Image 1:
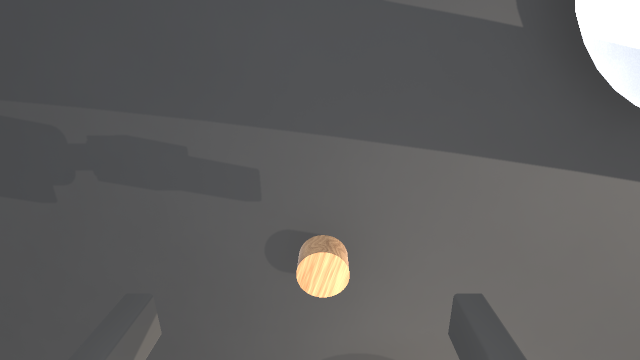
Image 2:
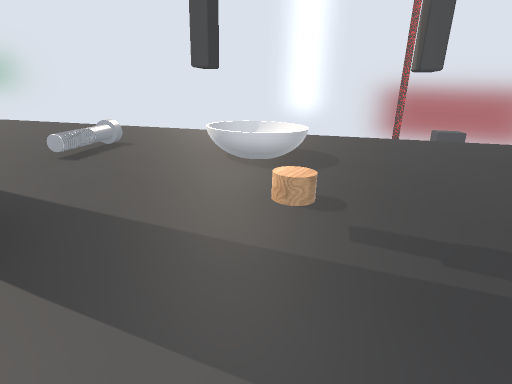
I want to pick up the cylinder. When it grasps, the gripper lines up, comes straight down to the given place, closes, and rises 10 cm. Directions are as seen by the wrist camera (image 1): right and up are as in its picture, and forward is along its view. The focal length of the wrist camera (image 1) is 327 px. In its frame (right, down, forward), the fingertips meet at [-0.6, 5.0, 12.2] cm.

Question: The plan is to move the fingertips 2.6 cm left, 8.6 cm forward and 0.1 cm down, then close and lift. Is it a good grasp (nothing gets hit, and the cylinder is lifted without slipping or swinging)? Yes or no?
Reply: Yes

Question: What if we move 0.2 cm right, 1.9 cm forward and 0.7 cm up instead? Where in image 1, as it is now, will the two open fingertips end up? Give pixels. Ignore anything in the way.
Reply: [184, 278] and [436, 278]

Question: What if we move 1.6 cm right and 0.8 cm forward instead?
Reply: [208, 305] and [482, 305]

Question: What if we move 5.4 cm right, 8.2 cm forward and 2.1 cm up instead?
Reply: [308, 227] and [484, 226]

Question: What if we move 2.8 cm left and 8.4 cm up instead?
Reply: [83, 91] and [373, 86]
